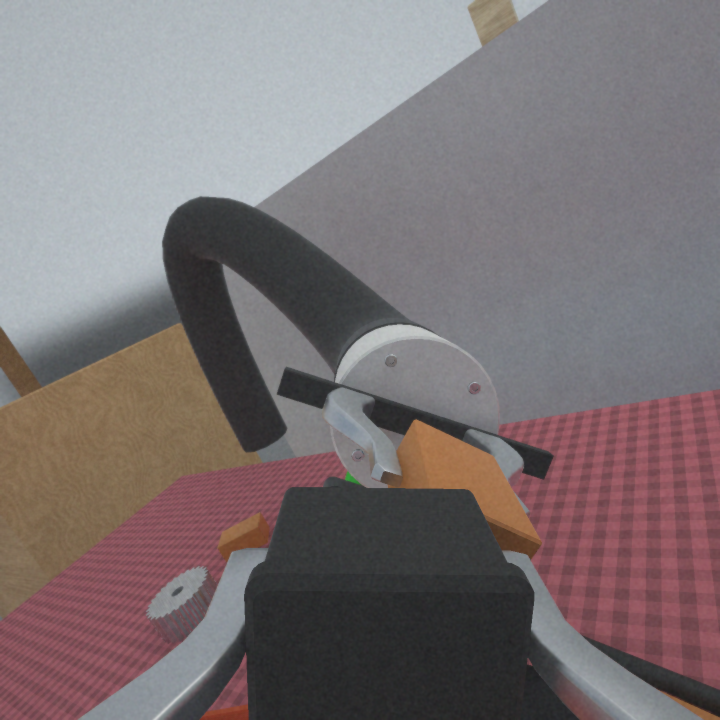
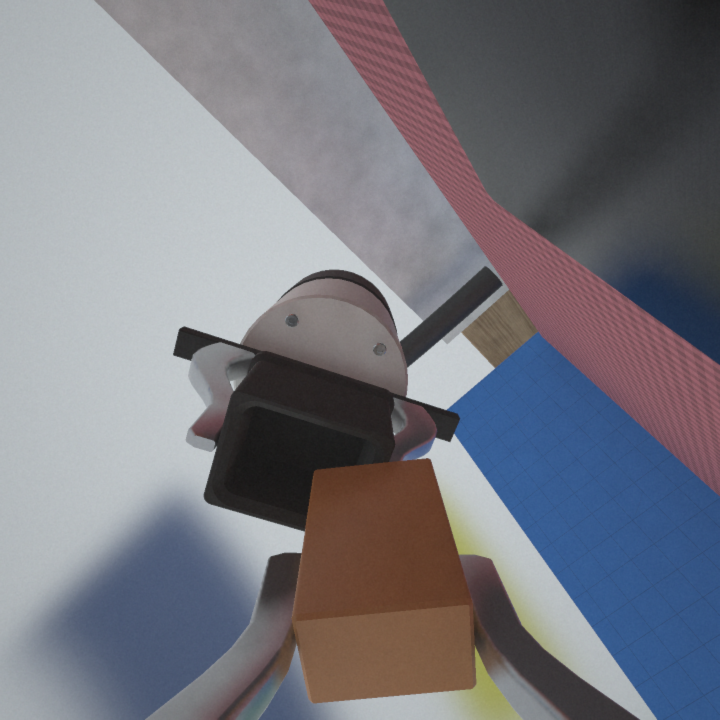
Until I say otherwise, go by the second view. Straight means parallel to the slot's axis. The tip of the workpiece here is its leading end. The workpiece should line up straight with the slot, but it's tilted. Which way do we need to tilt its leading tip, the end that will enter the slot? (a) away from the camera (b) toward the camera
a

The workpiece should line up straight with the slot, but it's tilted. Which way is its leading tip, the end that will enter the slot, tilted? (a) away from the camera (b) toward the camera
b

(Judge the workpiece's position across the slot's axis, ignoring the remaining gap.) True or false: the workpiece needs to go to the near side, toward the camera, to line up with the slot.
True

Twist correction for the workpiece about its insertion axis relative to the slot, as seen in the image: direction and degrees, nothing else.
clockwise 25°

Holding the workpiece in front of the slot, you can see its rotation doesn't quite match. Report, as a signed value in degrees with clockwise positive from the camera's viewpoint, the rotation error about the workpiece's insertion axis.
-25 degrees

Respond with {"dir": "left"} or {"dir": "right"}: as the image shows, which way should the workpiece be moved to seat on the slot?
{"dir": "left"}

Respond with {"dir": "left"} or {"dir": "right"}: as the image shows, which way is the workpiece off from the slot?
{"dir": "right"}

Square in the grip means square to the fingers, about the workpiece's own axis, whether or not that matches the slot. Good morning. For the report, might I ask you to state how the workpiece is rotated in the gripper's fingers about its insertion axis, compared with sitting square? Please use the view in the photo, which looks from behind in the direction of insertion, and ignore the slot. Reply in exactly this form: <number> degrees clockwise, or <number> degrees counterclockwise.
8 degrees counterclockwise

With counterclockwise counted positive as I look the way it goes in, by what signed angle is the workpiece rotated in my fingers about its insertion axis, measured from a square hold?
8°

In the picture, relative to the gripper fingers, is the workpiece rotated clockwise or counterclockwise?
It's rotated counterclockwise.
